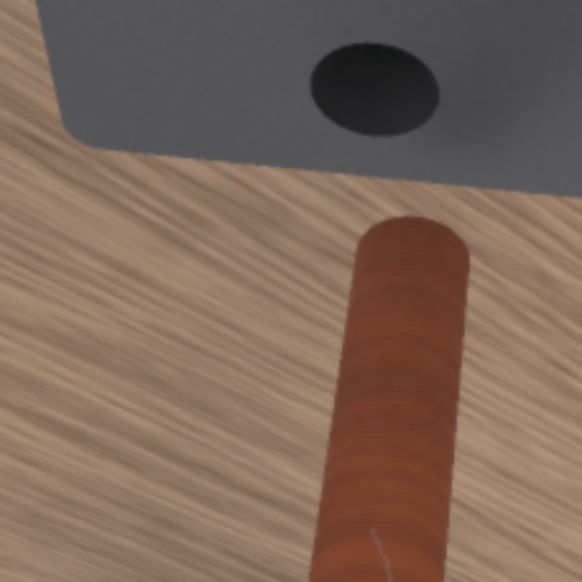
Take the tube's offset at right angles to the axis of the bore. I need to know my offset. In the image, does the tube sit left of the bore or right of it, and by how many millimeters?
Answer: Right of it, 4.7 mm
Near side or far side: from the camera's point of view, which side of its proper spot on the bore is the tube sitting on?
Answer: Far side
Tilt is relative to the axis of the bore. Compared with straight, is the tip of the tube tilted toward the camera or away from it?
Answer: The tip is tilted 7° away from the camera.
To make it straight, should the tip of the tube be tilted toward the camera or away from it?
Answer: The tip should be tilted 7° toward the camera.
